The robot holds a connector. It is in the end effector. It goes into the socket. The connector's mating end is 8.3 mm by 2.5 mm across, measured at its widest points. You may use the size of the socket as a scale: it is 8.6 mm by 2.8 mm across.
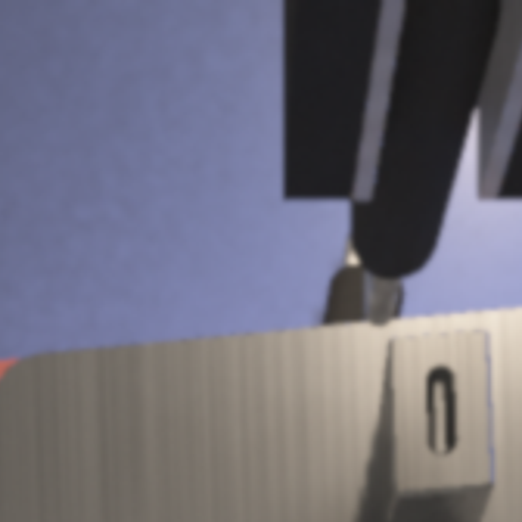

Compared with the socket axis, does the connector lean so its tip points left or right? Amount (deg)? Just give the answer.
5° left

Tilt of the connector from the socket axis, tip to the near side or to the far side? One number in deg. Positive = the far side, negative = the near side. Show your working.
If it were straight, the connector would be seen about 41° from end-on
It's seen about 35° from end-on
Its tail end leans 41 - 35 = 6° to the near side, so its tip points to the far side
Final answer: 6

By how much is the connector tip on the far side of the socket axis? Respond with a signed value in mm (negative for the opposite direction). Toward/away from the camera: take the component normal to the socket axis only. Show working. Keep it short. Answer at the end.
Tip at x=379, y=278, socket at x=441, y=410
Gap along the axis ≈ 6.6 mm
Pushed straight in, it lands at x=372, y=339
Its miss has a component of 64.0 px to the far side
Scale that way ≈ 10.58 px/mm
Offset = 64.0 / 10.58 = 6.0 mm
Final answer: 6.0

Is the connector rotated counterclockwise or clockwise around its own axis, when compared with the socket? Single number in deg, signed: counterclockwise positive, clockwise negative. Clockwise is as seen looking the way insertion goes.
-2
